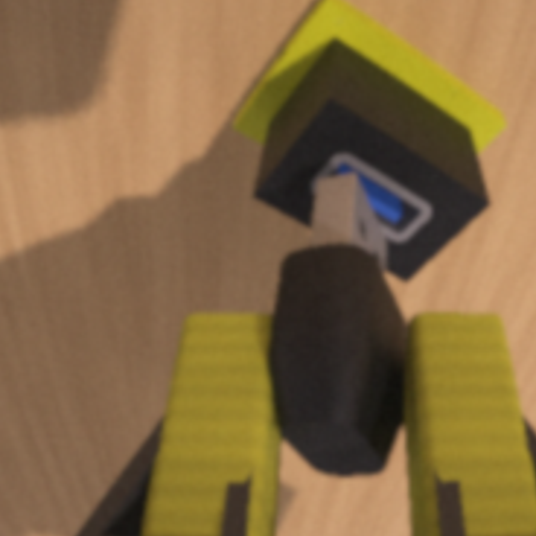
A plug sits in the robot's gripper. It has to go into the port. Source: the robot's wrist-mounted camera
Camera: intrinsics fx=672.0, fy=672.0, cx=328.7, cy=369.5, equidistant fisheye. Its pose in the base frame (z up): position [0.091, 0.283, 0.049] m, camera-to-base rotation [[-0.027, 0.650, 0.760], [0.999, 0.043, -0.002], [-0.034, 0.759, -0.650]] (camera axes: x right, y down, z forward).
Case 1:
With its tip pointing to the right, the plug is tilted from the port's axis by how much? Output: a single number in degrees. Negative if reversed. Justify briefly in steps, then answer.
Tip at (353, 210)
20 mm back along its center line: (342, 361)
If it were straight, that would be at (351, 336)
The difference has a component of 10.8 px to the left
At about 10.41 px/mm, that's 10.8 / 10.41 = 1.0 mm
Its tail end leans asin(1.0 / 20) = 3° that way, so its tip points to the right
So: 3

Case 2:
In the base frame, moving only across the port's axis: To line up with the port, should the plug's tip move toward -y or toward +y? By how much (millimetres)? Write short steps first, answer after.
Move to the right ≈ 2.2 mm, along [-0.07, 1.00, 0.00]
Move away from the viewer ≈ 1.4 mm, along [1.00, 0.07, 0.00]
y: 2.2 × 1.0 + 1.4 × 0.07 = 2.3 mm
So: 2.3 mm +y

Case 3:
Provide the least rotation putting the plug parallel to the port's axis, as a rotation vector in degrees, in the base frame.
[-2, -12, 0]

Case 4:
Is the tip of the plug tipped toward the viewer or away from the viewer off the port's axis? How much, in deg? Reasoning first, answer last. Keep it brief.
Tip at (353, 210)
20 mm back along its center line: (342, 361)
If it were straight, that would be at (351, 336)
The difference has a component of 28.3 px away from the viewer
At about 7.03 px/mm, that's 28.3 / 7.03 = 4.0 mm
Its tail end leans asin(4.0 / 20) = 12° that way, so its tip points toward the viewer
So: 12° toward

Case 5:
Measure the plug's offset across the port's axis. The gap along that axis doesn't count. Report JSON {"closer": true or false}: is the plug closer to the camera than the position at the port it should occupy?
{"closer": true}

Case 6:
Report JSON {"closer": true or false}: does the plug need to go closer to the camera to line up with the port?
{"closer": false}

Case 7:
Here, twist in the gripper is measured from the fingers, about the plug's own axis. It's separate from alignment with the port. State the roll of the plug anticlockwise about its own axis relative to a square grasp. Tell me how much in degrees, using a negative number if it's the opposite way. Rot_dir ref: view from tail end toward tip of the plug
19

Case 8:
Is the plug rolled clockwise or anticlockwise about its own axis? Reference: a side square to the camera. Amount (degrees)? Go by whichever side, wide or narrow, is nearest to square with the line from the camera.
21° anticlockwise

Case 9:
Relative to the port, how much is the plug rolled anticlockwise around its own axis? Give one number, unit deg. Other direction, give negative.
-36

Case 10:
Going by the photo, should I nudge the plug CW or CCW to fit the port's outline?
Nudge it 36° CCW.

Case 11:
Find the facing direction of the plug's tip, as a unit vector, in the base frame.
[-0.20, 0.04, -0.98]
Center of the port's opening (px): (372, 199)
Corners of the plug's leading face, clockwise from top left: (316, 178), (355, 170), (387, 239), (351, 245)
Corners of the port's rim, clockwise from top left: (342, 160), (423, 211), (399, 235), (319, 187)
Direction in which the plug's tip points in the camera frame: [0.08, -0.87, 0.48]
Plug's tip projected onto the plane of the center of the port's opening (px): (353, 189)
